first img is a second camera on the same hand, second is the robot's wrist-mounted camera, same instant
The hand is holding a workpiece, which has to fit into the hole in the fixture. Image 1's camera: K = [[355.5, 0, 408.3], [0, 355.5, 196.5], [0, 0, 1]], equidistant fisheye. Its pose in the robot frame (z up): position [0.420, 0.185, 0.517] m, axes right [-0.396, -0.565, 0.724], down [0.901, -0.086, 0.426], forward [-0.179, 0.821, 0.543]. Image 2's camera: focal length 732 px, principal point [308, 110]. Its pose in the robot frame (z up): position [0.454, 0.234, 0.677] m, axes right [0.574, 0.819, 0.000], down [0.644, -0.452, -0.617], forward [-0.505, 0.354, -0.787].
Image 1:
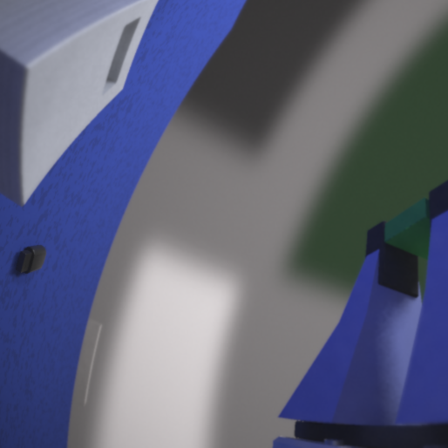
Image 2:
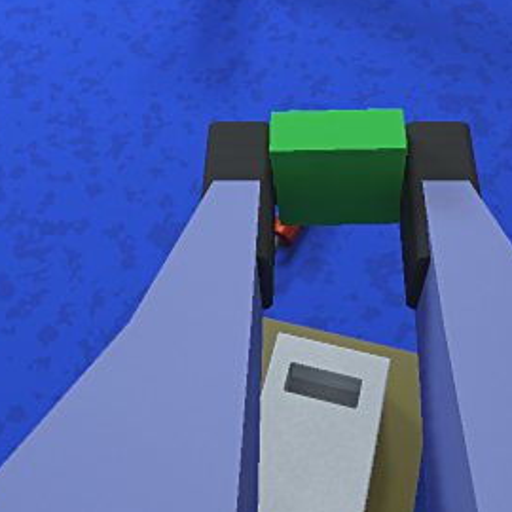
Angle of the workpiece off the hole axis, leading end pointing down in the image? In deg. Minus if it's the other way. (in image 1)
+2
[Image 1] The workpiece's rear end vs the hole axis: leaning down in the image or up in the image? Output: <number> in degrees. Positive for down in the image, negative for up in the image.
-2
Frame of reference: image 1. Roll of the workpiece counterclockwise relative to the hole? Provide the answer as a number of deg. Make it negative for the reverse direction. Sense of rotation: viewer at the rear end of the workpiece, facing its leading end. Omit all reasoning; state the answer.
+14
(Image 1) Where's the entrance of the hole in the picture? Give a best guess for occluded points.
[119, 56]
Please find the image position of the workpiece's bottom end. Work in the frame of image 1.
[403, 220]
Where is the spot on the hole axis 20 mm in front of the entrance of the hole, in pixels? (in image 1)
[186, 95]
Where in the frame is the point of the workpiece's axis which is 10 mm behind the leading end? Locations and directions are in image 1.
[427, 231]
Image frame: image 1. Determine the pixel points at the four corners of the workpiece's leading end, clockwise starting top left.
[384, 223], [424, 196], [425, 216], [384, 242]
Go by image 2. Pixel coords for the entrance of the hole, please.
[323, 385]
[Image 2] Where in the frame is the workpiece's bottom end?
[338, 206]
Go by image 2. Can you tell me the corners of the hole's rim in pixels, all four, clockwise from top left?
[290, 361], [362, 379], [357, 409], [282, 391]
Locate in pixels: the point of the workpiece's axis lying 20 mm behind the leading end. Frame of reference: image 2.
[337, 130]
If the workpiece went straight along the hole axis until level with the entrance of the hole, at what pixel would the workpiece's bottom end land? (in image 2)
[327, 386]
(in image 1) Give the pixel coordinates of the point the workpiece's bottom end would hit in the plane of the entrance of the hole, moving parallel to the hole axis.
[118, 60]
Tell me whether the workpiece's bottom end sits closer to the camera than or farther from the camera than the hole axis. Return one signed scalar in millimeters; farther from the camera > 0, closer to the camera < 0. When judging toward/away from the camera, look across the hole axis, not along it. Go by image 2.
-0.2
